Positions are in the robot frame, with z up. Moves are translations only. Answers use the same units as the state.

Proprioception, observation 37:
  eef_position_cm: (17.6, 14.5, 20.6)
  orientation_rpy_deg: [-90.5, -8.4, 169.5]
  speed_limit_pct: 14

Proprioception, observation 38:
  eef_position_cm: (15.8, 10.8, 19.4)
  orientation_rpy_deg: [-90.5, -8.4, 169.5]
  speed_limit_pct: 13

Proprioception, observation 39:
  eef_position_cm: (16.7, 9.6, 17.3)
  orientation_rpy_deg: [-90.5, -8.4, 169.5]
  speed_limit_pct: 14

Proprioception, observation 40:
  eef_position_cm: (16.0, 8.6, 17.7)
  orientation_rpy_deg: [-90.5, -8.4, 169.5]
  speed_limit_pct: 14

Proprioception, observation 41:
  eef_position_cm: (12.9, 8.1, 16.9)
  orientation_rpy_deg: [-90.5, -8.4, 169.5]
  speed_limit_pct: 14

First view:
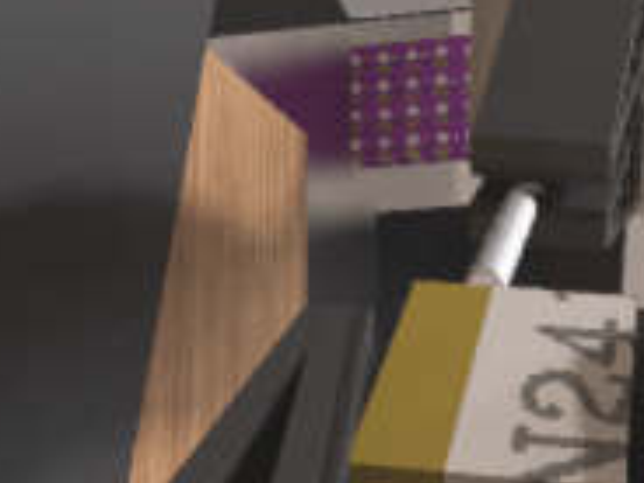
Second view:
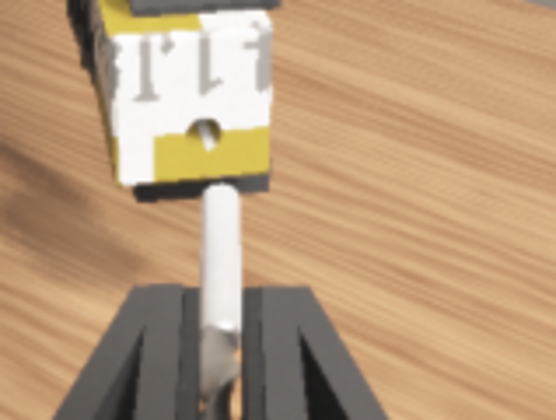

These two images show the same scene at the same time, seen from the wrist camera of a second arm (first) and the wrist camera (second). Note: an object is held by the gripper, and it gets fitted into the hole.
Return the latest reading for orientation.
[-90.5, -8.4, 169.5]
